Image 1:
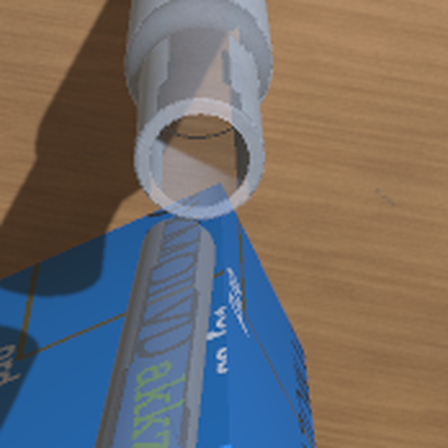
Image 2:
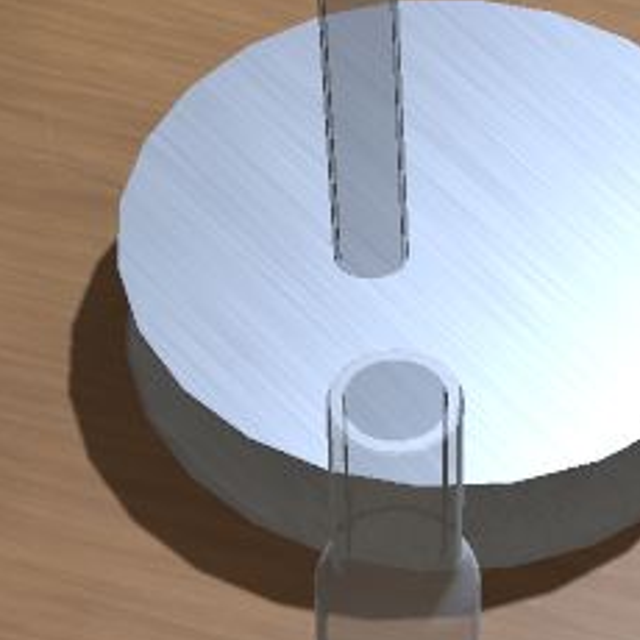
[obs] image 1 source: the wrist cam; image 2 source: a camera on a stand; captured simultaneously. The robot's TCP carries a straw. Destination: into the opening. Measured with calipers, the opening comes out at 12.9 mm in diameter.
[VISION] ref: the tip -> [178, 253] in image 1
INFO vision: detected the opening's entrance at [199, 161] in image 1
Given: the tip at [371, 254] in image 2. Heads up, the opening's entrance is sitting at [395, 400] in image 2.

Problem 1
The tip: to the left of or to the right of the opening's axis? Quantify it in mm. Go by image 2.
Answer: Left, 3 mm
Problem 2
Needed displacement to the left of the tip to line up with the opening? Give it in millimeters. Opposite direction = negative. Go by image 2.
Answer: -3
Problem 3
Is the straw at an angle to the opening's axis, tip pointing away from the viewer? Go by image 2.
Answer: No
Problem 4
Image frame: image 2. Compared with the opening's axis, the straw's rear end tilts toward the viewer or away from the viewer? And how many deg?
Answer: Away, 7°
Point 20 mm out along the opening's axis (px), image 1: [199, 221]
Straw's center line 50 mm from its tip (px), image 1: [150, 418]
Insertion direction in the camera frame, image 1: [0.10, -0.45, 0.89]
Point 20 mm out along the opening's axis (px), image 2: [394, 294]
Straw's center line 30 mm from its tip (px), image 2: [360, 49]
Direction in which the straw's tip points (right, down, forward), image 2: [-0.06, 0.74, 0.67]
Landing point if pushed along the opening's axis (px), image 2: [374, 402]
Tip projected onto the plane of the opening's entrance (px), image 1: [179, 166]
